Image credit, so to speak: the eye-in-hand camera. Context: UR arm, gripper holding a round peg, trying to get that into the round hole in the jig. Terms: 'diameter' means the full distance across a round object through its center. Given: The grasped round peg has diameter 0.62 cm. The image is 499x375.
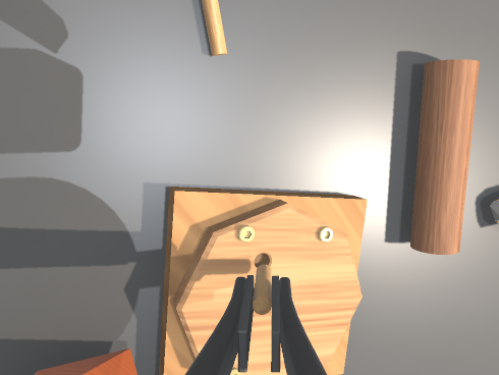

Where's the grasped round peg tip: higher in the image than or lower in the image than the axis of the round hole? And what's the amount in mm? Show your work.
Tip at (264,271), round hole at (262,261)
Gap along the axis ≈ 6.4 mm
Pushed straight in, it lands at (258,266)
Its miss has a component of 4.4 px toward the bottom of the picture
Scale that way ≈ 2.37 px/mm
Offset = 4.4 / 2.37 = 1.9 mm
=> 1.9 mm lower
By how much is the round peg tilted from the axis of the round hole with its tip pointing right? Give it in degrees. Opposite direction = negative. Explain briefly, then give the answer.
Tip at (264,271)
30 mm back along its center line: (262,304)
If it were straight, that would be at (296,301)
The difference has a component of 32.5 px left
At about 2.9 px/mm, that's 32.5 / 2.9 = 11.2 mm
Its tail end leans asin(11.2 / 30) = 22° that way, so its tip points right
=> 22
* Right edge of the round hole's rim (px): (270,260)
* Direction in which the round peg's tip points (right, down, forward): [-0.01, -0.22, 0.98]
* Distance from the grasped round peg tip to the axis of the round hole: 2.6 mm
